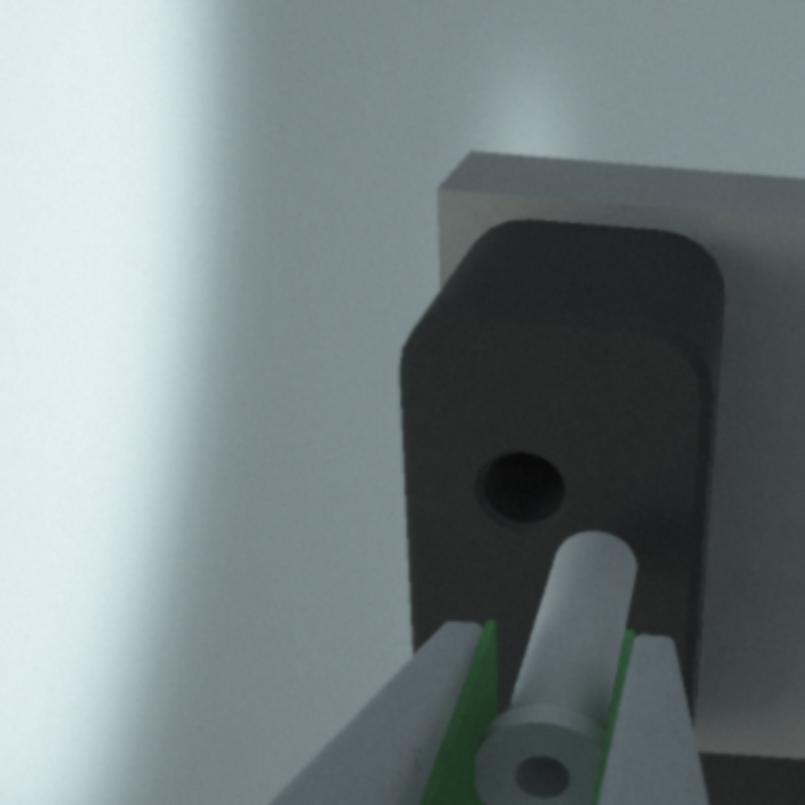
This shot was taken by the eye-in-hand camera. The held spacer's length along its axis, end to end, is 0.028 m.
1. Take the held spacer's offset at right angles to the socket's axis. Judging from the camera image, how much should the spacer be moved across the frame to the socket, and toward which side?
9.1 mm toward the left
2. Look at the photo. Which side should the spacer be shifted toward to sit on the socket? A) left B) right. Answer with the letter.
A
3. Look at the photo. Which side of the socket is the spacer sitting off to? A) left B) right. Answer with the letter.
B
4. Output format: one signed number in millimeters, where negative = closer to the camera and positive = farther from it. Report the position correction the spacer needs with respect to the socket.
-1.9
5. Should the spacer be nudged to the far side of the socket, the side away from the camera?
No
